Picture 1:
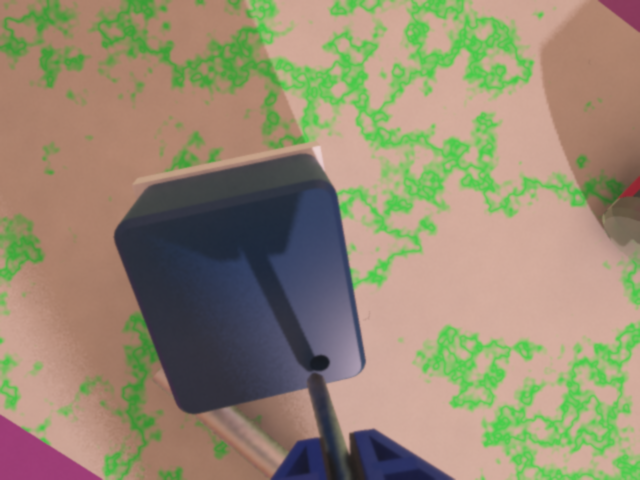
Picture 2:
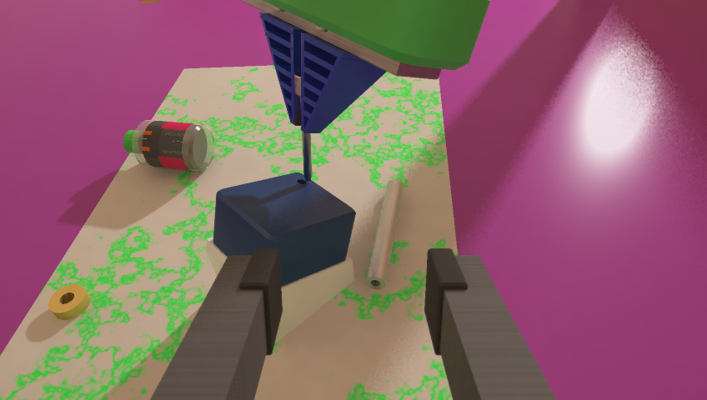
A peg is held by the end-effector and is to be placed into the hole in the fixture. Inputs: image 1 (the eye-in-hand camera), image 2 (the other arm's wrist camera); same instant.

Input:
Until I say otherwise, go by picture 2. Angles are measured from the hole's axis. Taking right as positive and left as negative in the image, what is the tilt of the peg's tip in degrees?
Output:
10°

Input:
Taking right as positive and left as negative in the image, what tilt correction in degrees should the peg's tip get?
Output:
-10°

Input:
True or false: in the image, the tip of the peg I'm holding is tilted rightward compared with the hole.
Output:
True

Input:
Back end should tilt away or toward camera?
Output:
away

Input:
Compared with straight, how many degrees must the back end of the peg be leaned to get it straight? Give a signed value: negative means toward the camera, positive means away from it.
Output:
+6°

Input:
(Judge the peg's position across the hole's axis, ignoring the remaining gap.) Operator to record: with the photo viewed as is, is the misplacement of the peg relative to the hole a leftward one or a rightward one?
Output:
Rightward
